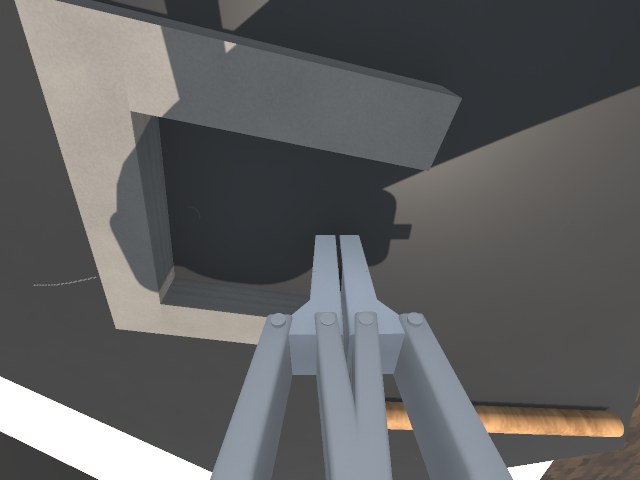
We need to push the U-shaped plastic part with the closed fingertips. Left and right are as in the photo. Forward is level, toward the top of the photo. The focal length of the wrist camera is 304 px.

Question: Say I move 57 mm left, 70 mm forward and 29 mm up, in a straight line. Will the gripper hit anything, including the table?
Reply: No.
